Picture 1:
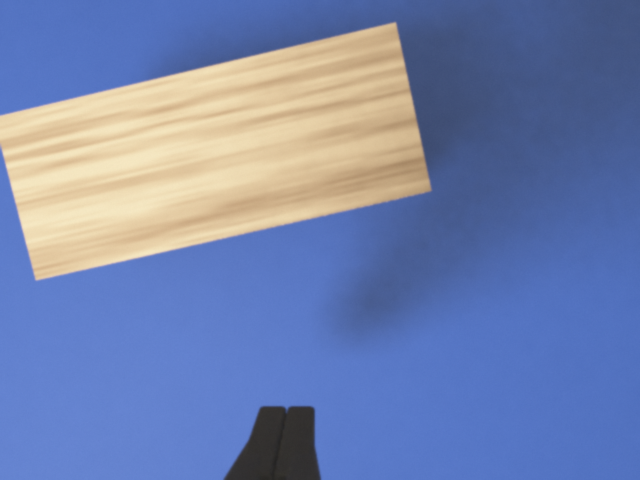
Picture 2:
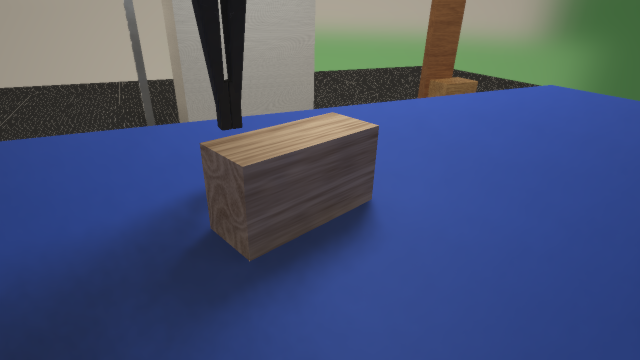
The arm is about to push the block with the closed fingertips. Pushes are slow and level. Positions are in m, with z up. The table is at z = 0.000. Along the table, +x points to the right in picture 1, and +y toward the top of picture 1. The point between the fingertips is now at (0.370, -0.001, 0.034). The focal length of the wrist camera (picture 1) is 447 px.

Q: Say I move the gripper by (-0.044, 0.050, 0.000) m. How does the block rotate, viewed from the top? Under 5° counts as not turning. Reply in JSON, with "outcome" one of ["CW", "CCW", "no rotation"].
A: {"outcome": "CW"}

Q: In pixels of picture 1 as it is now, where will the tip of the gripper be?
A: (105, 223)

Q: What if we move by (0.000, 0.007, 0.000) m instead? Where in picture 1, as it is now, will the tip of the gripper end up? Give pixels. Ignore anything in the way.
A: (287, 395)

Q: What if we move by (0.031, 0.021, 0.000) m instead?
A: (413, 340)

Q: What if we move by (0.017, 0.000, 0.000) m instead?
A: (357, 423)

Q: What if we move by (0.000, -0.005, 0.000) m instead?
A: (287, 442)

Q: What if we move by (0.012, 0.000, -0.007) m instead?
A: (334, 411)

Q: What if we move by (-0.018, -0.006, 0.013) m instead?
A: (201, 478)
